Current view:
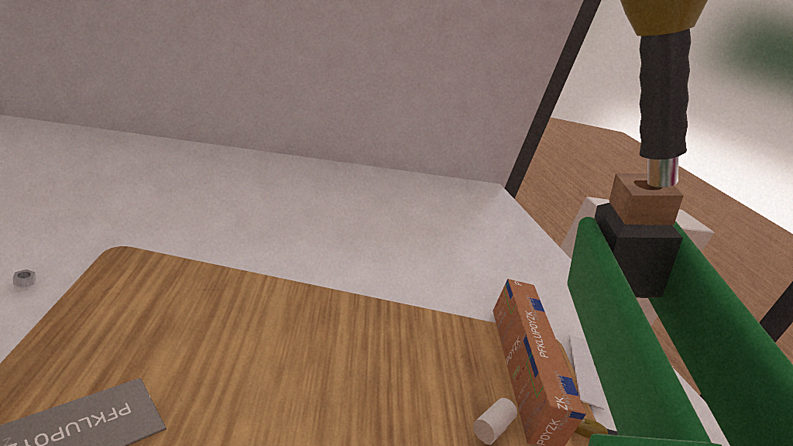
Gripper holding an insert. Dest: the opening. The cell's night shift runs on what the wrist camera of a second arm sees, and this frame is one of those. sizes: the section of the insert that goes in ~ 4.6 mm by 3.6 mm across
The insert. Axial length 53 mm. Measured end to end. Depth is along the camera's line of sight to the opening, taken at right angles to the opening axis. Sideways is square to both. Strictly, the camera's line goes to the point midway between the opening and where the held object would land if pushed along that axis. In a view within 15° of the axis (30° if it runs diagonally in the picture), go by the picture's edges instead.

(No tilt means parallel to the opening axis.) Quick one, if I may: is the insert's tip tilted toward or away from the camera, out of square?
Toward
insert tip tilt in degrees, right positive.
13
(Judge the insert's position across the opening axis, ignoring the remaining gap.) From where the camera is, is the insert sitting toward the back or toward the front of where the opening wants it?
front
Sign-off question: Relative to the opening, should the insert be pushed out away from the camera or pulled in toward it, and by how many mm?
Out away from the camera, 9.5 mm
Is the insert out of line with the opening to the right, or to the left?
right
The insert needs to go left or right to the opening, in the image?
Left
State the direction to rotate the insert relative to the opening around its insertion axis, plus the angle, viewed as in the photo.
clockwise, 31°
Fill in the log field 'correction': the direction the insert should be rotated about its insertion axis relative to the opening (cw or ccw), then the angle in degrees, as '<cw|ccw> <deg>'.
cw 31
